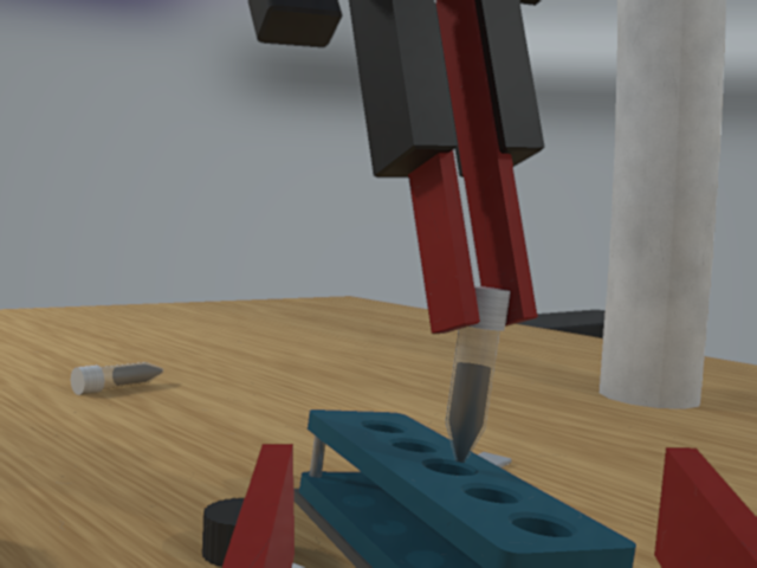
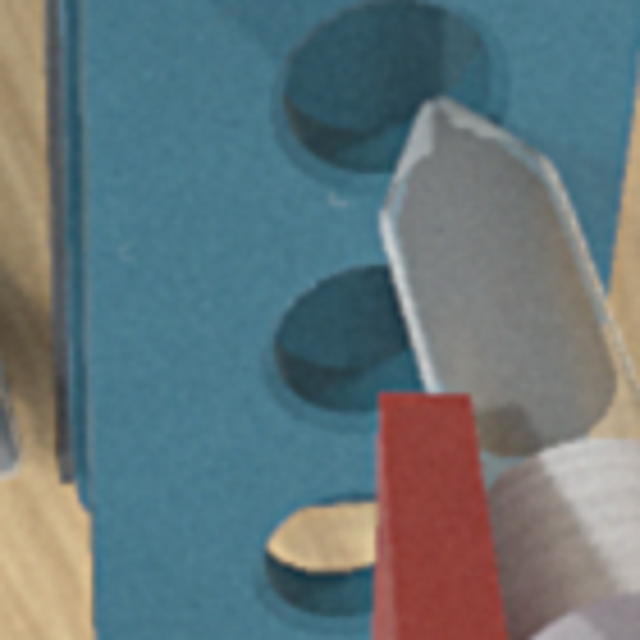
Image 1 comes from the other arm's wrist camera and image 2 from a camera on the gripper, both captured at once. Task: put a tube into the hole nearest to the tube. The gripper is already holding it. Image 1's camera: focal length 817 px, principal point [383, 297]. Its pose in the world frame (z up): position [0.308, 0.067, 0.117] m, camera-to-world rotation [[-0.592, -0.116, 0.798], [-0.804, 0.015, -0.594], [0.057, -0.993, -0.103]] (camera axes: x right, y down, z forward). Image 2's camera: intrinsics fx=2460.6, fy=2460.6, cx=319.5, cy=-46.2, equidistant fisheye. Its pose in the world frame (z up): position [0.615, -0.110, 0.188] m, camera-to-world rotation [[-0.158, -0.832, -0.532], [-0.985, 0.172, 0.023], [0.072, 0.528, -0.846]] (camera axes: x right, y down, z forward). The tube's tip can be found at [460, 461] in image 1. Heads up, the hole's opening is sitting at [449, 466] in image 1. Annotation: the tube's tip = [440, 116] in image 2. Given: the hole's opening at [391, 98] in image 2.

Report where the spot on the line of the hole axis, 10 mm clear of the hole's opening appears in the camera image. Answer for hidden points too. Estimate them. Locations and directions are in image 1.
[454, 437]
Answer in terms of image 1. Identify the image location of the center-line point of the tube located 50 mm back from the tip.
[481, 311]
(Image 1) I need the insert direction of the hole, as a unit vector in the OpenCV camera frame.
[-0.13, 0.99, 0.07]
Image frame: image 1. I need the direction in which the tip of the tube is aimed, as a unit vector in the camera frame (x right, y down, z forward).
[-0.13, 0.99, 0.07]
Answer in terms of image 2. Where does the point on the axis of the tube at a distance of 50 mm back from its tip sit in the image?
[599, 588]
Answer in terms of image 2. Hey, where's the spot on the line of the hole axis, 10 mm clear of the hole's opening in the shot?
[416, 176]
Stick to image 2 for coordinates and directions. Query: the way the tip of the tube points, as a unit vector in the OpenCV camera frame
[-0.16, -0.53, 0.84]
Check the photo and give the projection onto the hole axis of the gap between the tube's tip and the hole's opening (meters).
0.002 m
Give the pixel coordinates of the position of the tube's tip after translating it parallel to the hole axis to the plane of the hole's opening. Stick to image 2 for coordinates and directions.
[434, 100]
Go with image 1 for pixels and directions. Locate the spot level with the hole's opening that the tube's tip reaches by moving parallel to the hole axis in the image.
[459, 467]
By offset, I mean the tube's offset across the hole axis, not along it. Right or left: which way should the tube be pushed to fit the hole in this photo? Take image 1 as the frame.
It should be pushed to the left.
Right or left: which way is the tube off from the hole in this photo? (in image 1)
It's off to the right.
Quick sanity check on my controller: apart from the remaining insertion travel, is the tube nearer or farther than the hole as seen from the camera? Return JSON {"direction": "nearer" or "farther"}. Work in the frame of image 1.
{"direction": "farther"}
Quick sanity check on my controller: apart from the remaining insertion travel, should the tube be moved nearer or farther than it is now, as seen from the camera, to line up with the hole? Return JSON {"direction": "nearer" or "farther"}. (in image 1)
{"direction": "nearer"}
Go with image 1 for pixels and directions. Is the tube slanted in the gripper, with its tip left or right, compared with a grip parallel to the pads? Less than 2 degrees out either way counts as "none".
Left
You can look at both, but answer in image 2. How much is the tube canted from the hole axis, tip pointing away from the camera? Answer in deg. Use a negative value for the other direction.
0
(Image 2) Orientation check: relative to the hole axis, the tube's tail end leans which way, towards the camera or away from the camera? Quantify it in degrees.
0 degrees
